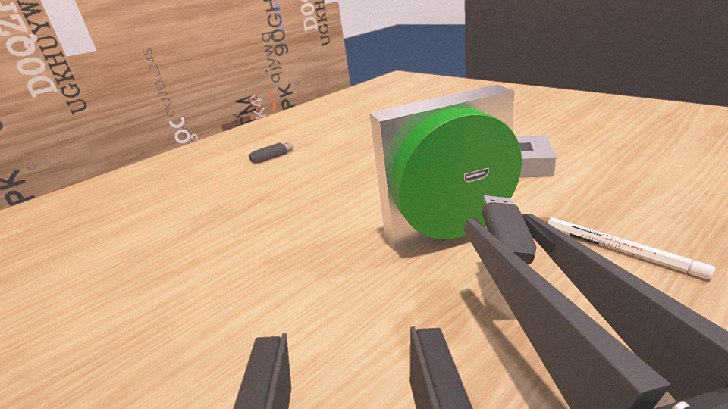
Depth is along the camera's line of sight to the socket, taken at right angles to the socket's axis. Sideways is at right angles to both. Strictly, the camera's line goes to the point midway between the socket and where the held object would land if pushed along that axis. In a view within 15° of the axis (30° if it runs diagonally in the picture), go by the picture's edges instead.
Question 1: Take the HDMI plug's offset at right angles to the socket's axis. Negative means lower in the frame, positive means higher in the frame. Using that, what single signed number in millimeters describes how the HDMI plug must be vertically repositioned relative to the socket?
+4.0 mm
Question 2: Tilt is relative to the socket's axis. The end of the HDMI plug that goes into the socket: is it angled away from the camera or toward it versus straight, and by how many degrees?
Away from the camera, 10.6°
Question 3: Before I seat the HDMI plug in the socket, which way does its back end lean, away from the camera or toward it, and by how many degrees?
Toward the camera, by 10.6 degrees.
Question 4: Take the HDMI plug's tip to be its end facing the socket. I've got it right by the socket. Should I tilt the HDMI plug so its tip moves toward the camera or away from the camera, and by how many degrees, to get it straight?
Tip toward the camera, 10.6°
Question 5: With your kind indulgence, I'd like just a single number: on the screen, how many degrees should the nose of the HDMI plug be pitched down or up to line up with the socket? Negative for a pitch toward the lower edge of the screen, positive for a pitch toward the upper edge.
-17.5°
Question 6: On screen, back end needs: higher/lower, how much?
Higher, 17.5°
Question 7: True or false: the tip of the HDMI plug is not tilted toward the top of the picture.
False
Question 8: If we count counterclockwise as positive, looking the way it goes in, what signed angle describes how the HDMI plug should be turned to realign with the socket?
12.4°
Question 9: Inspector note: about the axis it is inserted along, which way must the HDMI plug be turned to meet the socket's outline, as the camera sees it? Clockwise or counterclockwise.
counterclockwise
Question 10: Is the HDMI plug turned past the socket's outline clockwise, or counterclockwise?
clockwise
